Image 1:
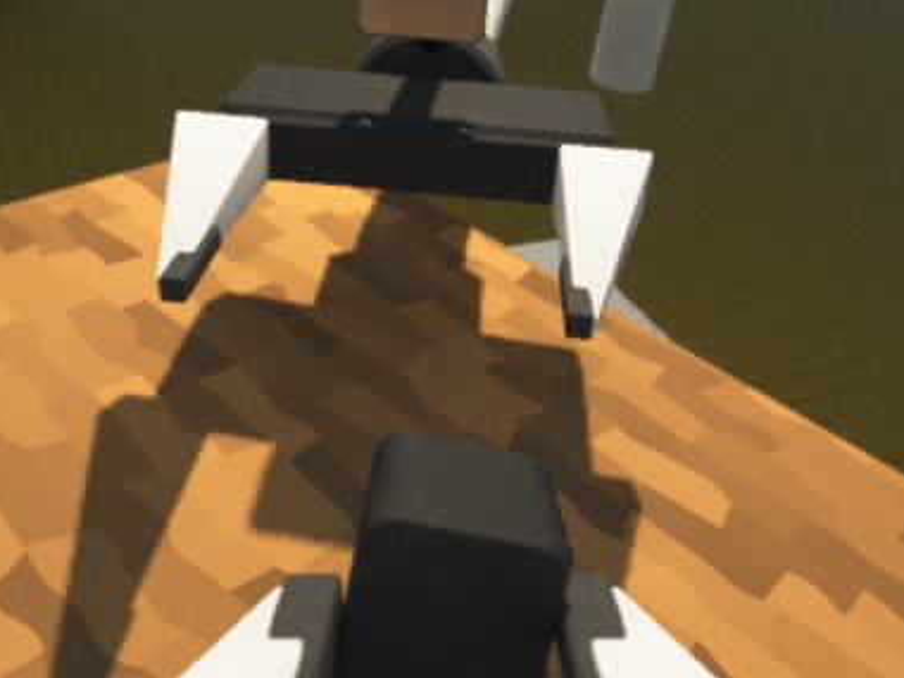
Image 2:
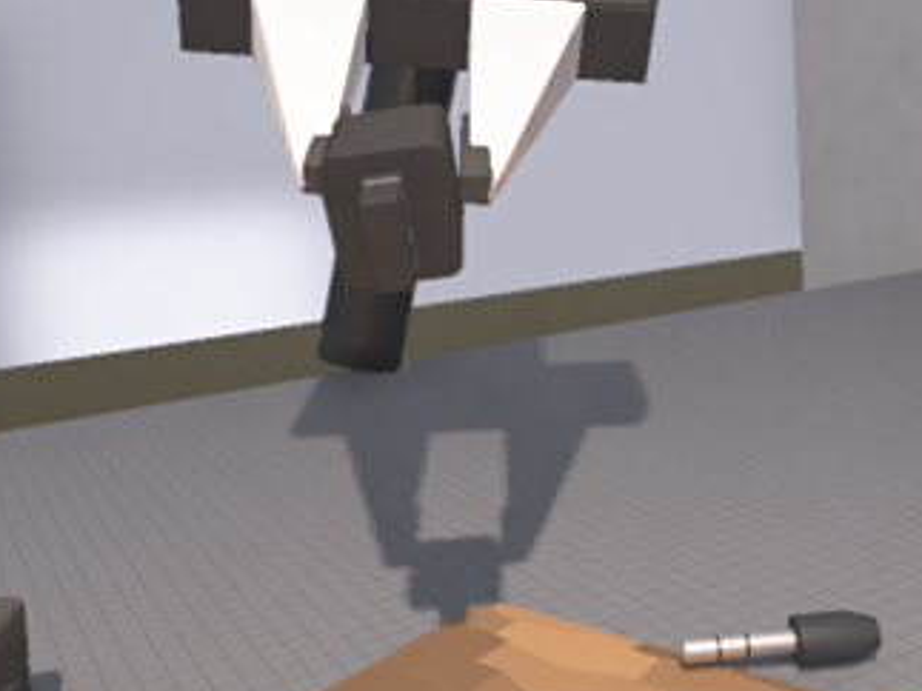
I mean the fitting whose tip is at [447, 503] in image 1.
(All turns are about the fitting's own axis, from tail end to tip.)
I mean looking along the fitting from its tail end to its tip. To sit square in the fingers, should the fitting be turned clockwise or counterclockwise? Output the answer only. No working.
counterclockwise
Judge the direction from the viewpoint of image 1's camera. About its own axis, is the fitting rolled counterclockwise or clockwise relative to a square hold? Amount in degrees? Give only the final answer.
clockwise, 12 degrees
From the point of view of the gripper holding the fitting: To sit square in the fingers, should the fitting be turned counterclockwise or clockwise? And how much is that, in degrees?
counterclockwise, 12 degrees
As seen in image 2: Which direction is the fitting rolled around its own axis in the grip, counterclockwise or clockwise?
counterclockwise
